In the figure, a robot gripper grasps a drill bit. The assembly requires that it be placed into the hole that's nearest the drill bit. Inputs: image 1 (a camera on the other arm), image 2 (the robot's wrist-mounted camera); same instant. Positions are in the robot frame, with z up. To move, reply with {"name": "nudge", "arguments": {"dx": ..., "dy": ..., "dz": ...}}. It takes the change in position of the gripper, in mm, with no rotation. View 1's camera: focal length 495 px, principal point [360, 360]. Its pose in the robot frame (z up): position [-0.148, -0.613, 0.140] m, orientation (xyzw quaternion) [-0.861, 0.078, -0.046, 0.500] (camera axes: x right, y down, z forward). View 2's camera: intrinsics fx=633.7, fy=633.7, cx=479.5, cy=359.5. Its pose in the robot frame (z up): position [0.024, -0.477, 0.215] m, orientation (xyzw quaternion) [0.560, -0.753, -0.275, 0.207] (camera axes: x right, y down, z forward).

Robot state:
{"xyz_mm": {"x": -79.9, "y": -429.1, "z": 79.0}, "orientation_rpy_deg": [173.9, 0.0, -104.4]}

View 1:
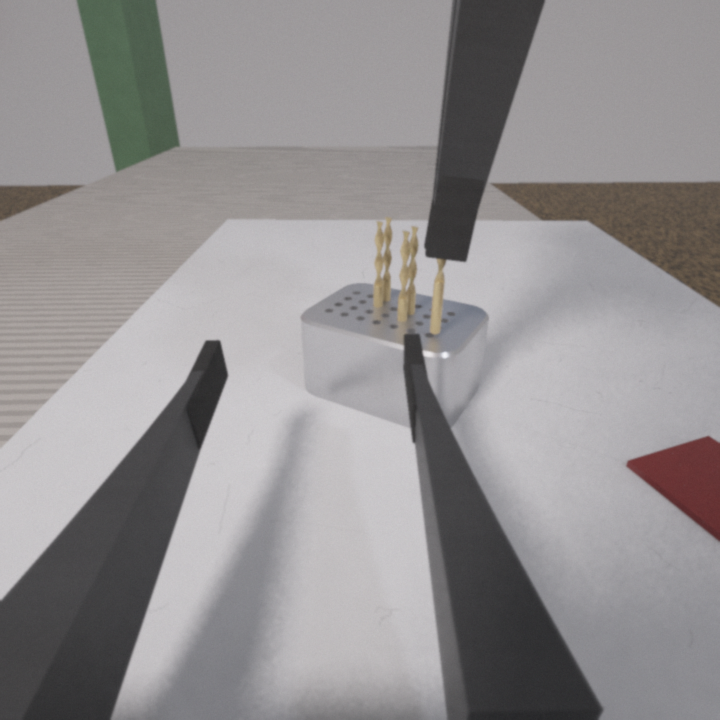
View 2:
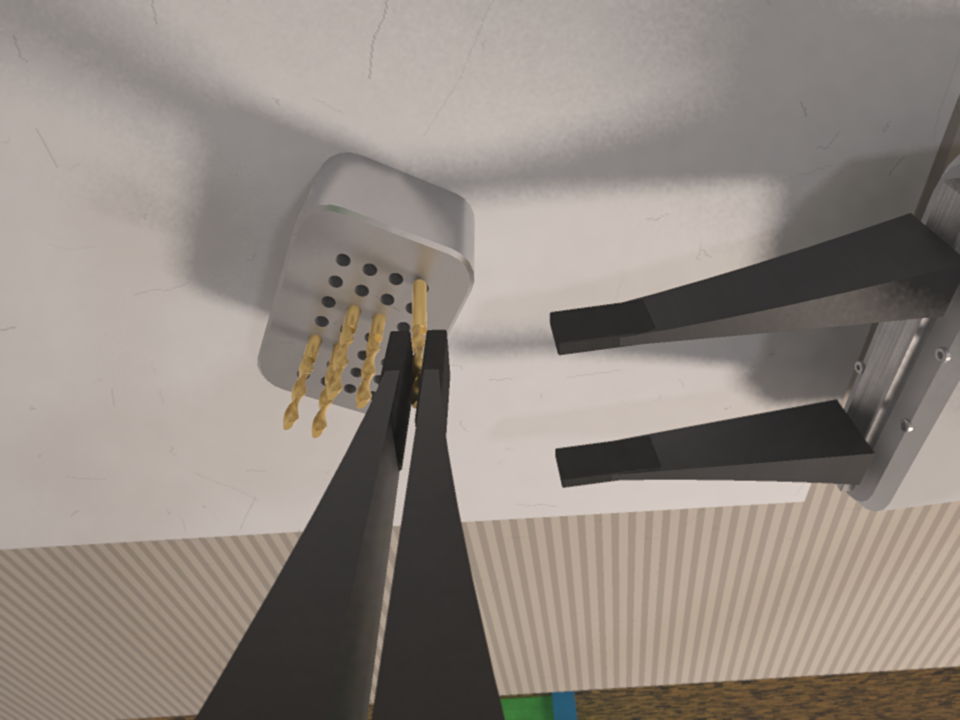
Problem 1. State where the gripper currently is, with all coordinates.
{"x": -79.9, "y": -429.1, "z": 79.0}
